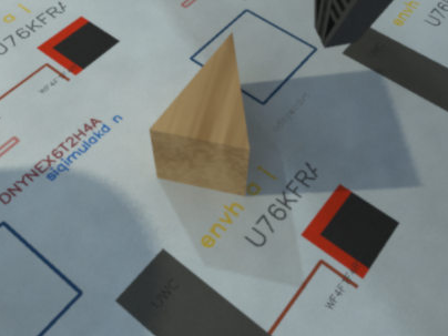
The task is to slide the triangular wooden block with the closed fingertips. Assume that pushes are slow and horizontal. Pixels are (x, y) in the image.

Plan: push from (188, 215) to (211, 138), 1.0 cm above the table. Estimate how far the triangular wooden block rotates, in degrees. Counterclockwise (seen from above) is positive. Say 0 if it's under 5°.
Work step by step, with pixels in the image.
In the image, it goes mostly up.
The center of mass is at (211, 126). Projected to the push's height, it's at (211, 136).
The push's line passes through the center of mass.
Pushing up, through the center of mass, slides it with almost no turn.
Answer: 0
